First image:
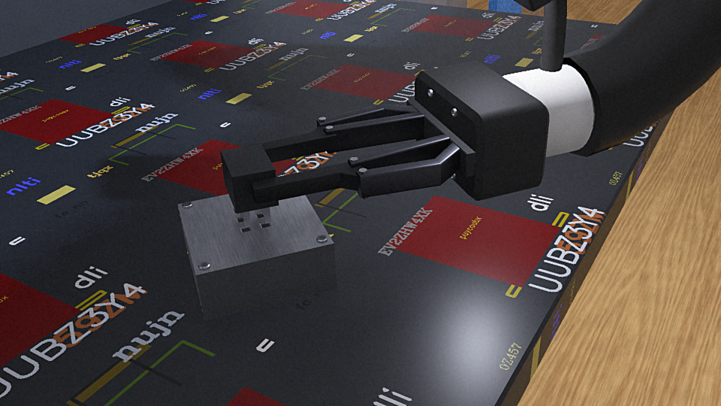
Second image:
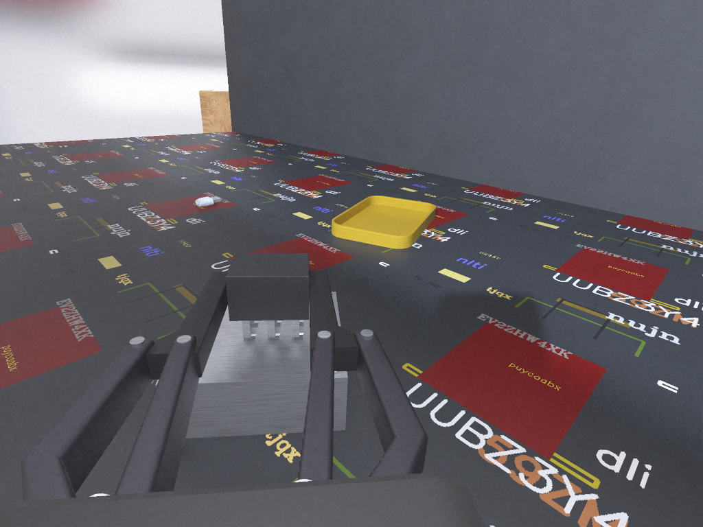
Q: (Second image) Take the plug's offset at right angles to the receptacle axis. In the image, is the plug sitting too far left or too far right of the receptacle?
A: Left
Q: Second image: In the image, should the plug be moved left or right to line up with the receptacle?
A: Right
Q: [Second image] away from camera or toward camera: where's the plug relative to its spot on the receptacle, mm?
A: toward camera, 1 mm
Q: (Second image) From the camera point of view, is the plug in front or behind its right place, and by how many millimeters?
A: In front, 1 mm
